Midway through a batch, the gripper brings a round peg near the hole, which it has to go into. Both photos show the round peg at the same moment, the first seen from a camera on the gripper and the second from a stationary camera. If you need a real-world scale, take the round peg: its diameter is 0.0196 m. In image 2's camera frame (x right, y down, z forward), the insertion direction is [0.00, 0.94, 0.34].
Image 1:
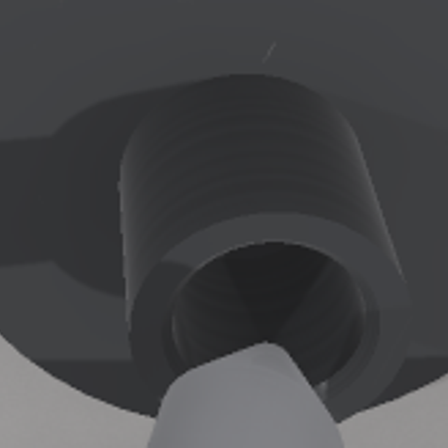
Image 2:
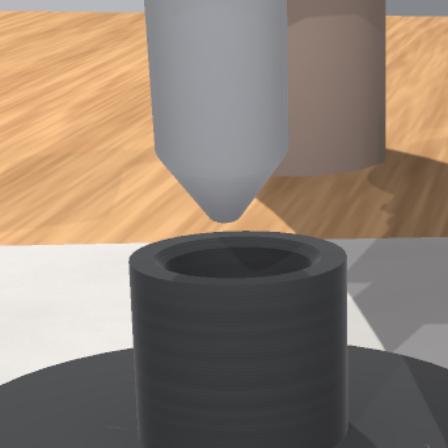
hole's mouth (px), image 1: [270, 330]
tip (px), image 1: [270, 361]
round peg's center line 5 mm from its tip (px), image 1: [262, 393]
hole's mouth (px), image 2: [238, 256]
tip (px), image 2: [224, 214]
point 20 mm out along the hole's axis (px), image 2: [234, 126]
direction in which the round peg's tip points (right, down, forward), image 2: [-0.02, 0.79, 0.61]
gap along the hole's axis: 7 mm
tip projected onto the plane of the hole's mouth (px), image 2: [226, 258]
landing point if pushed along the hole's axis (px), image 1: [262, 317]

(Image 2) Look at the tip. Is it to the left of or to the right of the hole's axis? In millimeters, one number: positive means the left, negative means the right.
2

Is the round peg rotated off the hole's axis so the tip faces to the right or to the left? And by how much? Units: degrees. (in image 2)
0°

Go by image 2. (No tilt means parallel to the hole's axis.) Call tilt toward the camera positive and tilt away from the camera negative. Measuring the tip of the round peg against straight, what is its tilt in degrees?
-18°

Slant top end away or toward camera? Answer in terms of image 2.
away

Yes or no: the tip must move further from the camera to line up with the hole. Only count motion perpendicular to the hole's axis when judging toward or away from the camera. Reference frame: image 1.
yes

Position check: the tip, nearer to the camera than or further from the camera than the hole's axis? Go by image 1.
nearer
